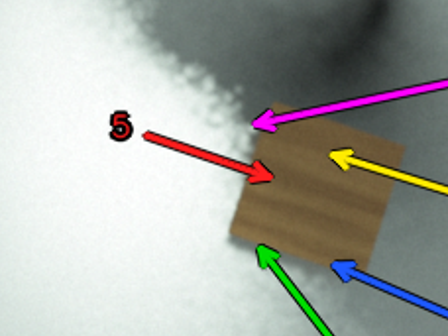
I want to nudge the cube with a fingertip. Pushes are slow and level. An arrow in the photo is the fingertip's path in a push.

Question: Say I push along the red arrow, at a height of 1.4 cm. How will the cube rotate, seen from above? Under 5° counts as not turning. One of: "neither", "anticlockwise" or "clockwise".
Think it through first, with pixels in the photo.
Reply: The push goes from [146, 135] to [268, 176].
In the photo, it goes mostly right.
The center of mass is at [311, 191].
The push's line passes through the center of mass.
Pushing right, through the center of mass, slides it with almost no turn.
Answer: neither
